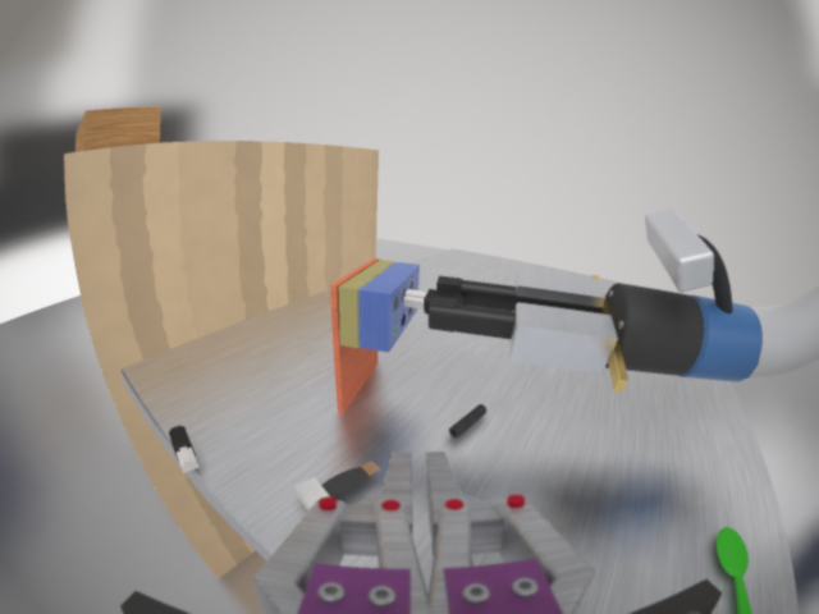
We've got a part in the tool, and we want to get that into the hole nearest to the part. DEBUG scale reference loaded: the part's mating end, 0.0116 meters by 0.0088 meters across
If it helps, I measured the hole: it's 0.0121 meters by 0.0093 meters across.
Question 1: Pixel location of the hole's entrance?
(404, 295)
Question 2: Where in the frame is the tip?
(406, 297)
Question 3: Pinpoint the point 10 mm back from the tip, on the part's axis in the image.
(420, 299)
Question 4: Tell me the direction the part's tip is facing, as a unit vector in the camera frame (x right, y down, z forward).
[-0.93, -0.17, 0.32]
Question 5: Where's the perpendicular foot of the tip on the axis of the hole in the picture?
(408, 296)
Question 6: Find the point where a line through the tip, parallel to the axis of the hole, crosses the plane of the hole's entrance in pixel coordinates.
(402, 297)
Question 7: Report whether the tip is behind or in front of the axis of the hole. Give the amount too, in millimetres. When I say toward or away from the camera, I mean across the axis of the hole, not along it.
Can't tell exactly from this view: somewhere between 15.0 mm in front and 2.0 mm behind. A closer look or another angle would help.
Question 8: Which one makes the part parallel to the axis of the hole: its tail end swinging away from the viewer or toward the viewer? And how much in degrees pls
6° away
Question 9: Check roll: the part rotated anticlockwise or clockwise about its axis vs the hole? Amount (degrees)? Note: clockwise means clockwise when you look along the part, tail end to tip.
Can't tell exactly from this view: probably between 12° clockwise and 25° anticlockwise. A closer look or another angle would help.
